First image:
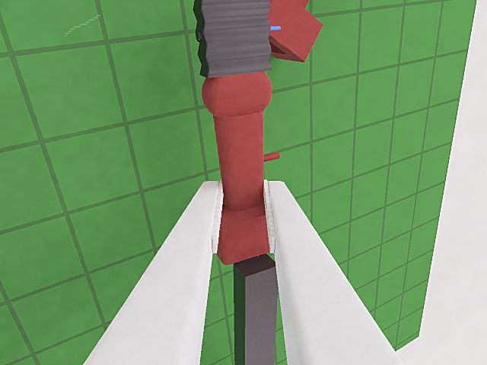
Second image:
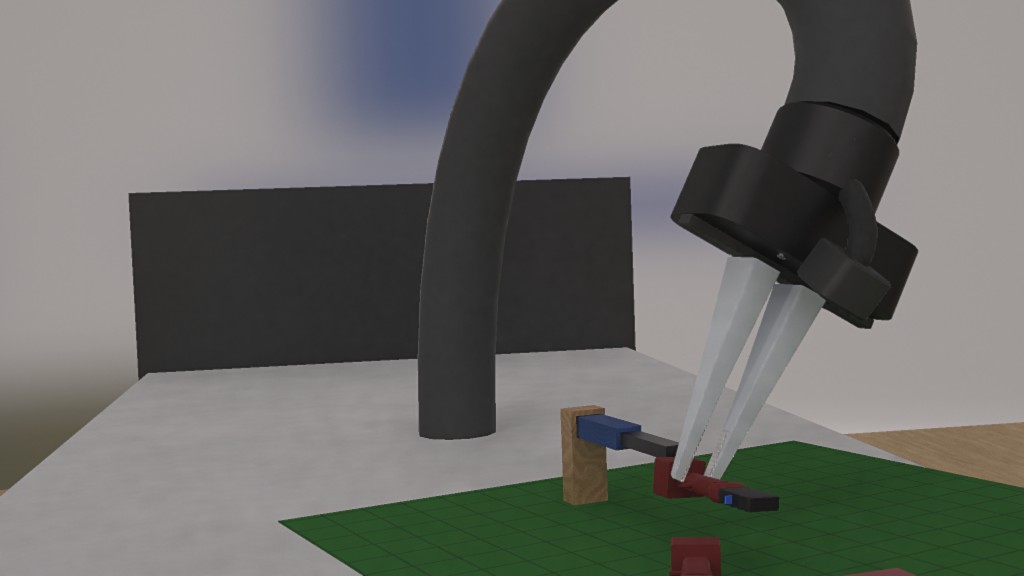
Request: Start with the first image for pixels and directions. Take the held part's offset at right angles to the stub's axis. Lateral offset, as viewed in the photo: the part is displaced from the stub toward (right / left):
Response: Left
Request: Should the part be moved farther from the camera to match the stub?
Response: No
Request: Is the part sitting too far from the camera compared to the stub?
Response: Yes
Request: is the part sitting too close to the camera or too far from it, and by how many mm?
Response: too far from the camera, 11.8 mm
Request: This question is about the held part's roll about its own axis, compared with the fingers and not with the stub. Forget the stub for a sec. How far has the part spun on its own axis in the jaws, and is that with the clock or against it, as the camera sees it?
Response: 23 degrees against the clock
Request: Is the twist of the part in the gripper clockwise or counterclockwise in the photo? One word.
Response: counterclockwise
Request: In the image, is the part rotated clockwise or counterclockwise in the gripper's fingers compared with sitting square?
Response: counterclockwise
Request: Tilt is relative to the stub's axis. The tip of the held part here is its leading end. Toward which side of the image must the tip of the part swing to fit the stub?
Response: Left
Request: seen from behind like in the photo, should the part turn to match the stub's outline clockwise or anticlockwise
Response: anticlockwise
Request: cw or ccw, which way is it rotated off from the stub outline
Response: cw
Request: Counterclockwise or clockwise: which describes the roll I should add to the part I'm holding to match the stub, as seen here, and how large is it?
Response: Counterclockwise, 5°.
